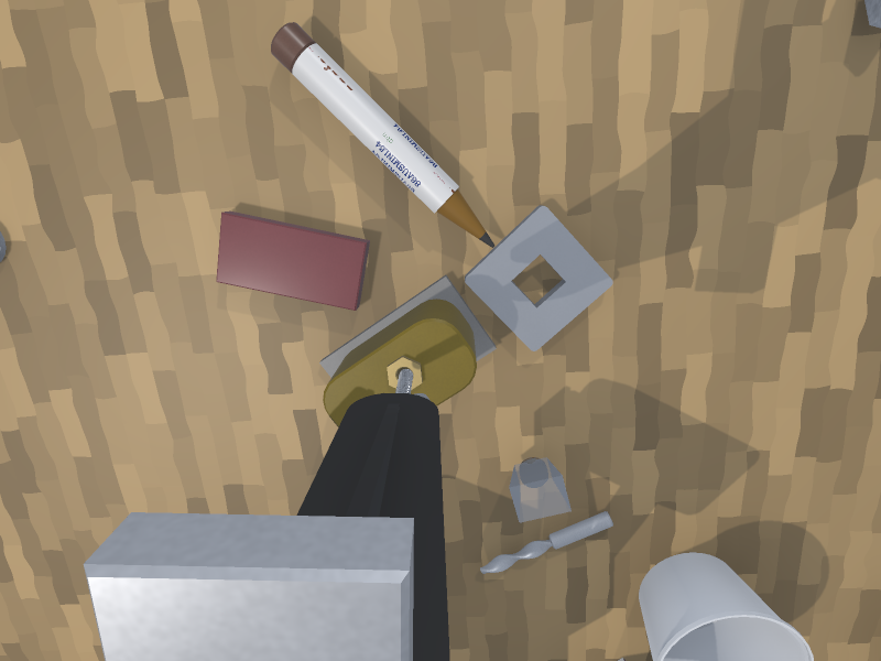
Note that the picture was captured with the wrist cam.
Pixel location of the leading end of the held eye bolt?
x=406, y=374
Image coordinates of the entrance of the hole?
x=404, y=375
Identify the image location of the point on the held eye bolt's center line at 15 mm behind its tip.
x=403, y=392
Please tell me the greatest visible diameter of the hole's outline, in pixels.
16 px
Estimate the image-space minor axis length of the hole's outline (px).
15 px
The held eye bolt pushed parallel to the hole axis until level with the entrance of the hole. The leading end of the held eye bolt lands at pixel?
x=408, y=368
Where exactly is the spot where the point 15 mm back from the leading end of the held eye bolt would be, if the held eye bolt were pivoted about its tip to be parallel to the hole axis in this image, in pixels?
x=401, y=392
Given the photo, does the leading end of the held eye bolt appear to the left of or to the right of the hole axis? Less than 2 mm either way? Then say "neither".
neither
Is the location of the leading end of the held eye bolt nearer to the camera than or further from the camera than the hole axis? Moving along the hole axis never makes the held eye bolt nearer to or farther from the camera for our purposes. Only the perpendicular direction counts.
Nearer
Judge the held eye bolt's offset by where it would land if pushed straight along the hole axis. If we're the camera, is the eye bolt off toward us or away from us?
toward us
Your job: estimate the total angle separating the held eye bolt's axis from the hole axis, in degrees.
2 deg
